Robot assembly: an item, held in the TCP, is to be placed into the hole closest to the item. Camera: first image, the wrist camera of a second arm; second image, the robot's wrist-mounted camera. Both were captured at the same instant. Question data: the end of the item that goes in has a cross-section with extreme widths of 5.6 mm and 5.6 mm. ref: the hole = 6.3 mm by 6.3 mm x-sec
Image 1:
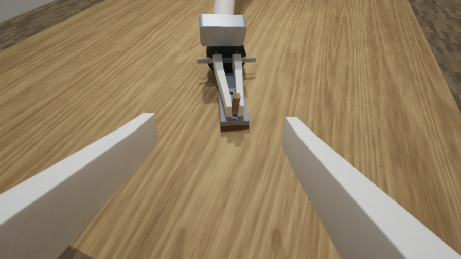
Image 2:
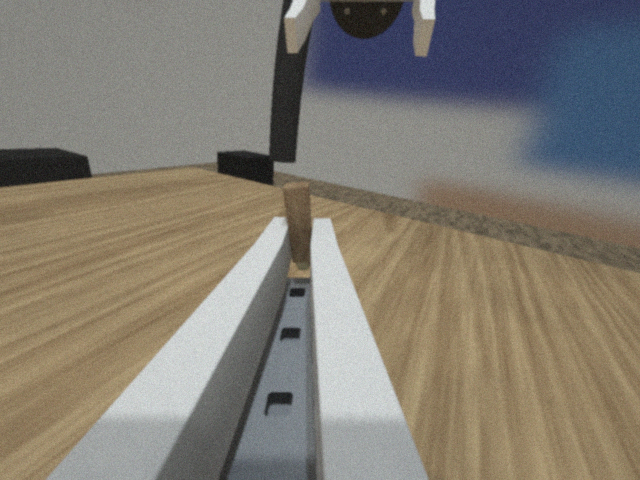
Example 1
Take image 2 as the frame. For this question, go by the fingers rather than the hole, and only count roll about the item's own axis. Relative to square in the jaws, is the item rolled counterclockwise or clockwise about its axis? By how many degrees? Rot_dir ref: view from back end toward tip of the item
Can't tell exactly from this view: somewhere between 17.0° clockwise and 13.0° counterclockwise. I'd look again from closer, or from another side.
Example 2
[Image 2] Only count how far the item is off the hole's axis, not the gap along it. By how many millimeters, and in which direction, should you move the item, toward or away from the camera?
4.2 mm toward the camera
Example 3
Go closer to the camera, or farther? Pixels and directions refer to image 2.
Closer.
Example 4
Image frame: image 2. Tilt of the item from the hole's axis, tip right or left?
Right
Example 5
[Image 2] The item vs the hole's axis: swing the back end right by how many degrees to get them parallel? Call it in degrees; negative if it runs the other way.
2.8
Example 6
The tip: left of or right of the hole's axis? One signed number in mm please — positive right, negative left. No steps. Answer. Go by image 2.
3.1
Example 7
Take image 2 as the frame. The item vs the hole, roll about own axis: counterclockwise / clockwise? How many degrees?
Hard to tell from this view: probably between 6.0° clockwise and 24.0° counterclockwise. A closer look or another angle would help.
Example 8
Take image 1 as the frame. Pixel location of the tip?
[233, 113]
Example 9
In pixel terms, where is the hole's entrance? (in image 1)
[234, 115]
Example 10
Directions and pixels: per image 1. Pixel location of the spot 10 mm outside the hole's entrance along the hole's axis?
[234, 110]
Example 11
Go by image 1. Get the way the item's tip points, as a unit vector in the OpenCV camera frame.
[-0.13, 0.60, 0.79]
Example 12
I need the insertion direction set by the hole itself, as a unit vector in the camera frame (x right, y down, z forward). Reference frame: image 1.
[-0.07, 0.63, 0.78]
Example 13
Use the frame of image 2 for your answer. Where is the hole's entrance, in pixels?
[297, 292]
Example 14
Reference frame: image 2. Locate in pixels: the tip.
[304, 268]
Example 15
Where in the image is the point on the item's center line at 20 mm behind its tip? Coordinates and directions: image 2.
[299, 220]
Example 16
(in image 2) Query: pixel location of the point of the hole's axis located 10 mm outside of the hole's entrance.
[296, 270]
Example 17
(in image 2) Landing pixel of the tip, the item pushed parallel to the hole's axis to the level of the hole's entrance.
[304, 286]
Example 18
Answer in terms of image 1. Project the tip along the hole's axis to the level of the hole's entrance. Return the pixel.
[232, 117]
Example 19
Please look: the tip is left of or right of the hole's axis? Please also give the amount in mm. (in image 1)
1.8 mm left
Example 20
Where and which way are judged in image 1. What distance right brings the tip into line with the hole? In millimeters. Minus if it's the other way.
1.8
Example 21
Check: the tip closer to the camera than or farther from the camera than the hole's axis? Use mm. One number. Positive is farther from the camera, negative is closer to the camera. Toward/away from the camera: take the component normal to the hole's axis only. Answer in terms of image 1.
-5.0
